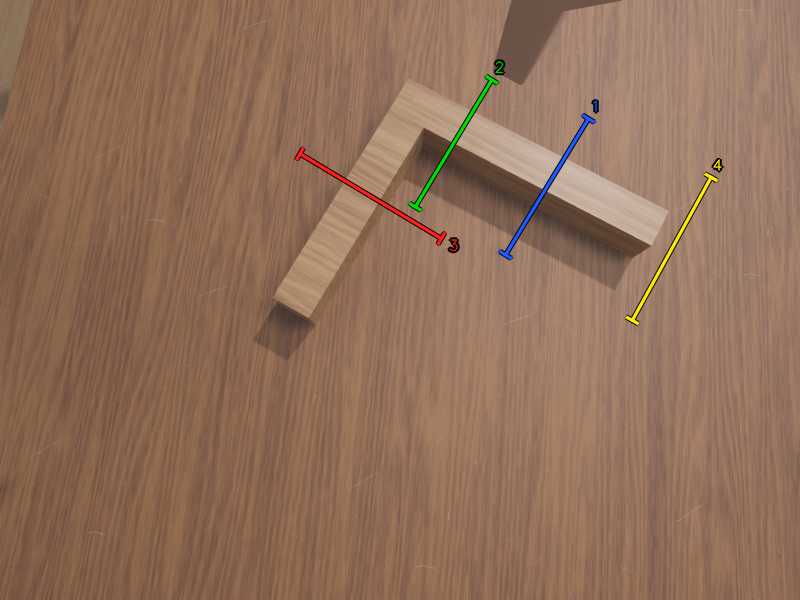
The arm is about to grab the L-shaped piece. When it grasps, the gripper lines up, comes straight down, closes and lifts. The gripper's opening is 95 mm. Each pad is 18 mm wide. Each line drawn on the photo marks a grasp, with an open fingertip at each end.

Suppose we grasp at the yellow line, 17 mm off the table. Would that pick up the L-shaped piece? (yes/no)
no
